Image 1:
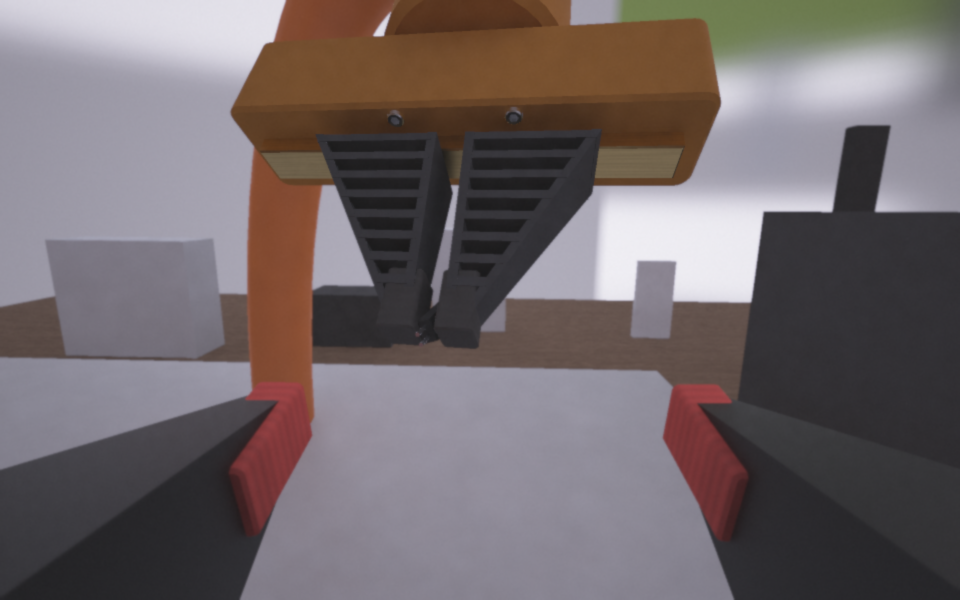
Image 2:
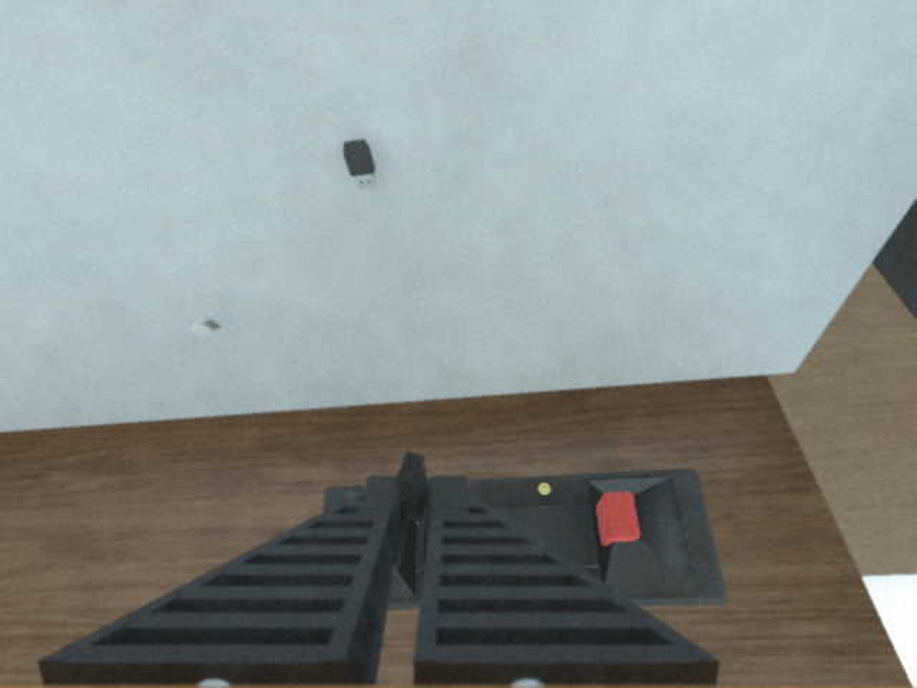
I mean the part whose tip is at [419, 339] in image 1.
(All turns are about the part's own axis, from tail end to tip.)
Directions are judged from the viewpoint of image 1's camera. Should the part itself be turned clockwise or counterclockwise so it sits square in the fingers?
clockwise
